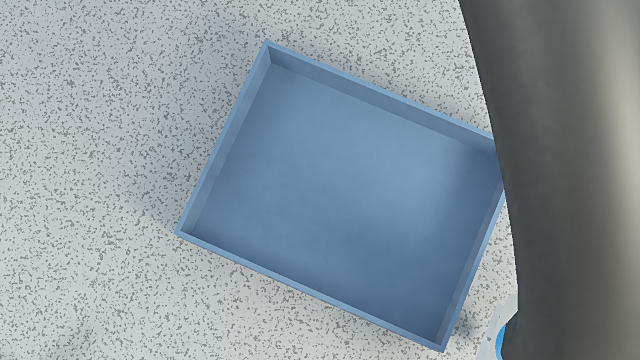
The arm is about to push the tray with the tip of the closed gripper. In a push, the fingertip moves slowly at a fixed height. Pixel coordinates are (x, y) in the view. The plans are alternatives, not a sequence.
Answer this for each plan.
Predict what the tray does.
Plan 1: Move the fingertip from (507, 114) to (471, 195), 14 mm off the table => It slides, and turns clockwise by about 20° (seen from above).
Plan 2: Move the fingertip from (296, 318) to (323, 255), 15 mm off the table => It slides along with almost no turn.
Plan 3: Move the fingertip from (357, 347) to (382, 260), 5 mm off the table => It slides, and turns counterclockwise by about 15° (seen from above).
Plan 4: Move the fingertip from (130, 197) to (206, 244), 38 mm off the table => It slides, and turns counterclockwise by about 10° (seen from above).
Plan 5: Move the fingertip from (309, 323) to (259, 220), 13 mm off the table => It slides, and turns clockwise by about 25° (seen from above).
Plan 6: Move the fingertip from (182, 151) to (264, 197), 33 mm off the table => It slides, and turns counterclockwise by about 5° (seen from above).
